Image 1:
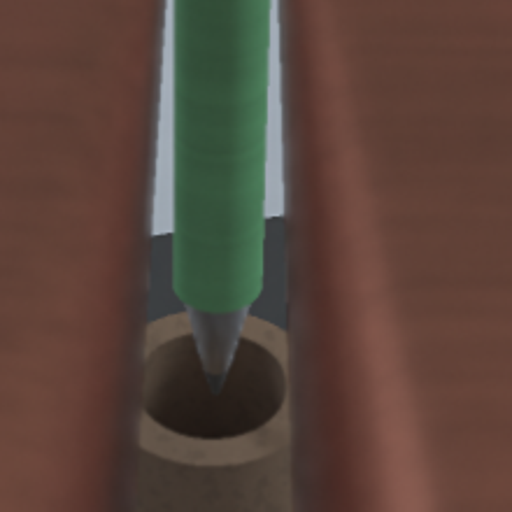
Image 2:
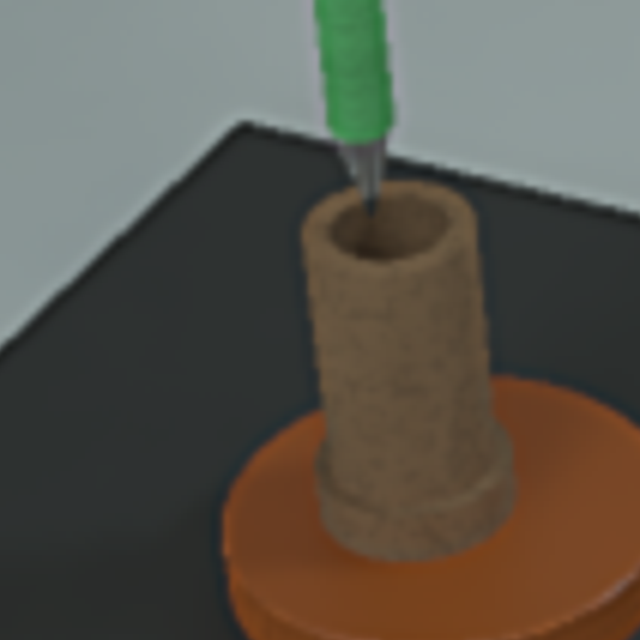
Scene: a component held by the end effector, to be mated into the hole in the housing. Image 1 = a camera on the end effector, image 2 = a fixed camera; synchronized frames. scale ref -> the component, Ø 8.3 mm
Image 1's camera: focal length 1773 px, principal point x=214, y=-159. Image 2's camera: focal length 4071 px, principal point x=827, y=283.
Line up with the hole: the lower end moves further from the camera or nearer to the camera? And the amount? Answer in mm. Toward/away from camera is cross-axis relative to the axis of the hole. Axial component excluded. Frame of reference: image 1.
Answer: 2.4 mm further

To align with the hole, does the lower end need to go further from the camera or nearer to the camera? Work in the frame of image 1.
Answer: further

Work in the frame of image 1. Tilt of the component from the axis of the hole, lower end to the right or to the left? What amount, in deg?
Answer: 0°
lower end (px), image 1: x=215, y=391
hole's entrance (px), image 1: x=211, y=383
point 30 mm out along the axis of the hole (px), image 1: x=215, y=128
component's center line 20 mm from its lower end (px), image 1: x=218, y=224
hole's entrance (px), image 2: x=388, y=227
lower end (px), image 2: x=371, y=214
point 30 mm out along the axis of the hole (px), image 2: x=366, y=17
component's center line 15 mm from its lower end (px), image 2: x=360, y=111
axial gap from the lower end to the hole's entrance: 1.2 mm
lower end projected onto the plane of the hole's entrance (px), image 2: x=372, y=222
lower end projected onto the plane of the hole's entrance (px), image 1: x=215, y=401

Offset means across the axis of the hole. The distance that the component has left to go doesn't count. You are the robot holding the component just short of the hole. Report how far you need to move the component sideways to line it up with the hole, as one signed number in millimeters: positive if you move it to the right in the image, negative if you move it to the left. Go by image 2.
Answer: +1.9 mm

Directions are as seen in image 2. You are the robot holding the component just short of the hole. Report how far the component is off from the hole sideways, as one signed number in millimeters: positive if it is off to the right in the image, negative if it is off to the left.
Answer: -1.9 mm

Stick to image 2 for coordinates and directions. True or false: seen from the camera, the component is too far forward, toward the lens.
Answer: False

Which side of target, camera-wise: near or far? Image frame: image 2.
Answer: Far.

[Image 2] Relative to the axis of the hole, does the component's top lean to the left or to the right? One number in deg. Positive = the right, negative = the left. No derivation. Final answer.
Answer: 0
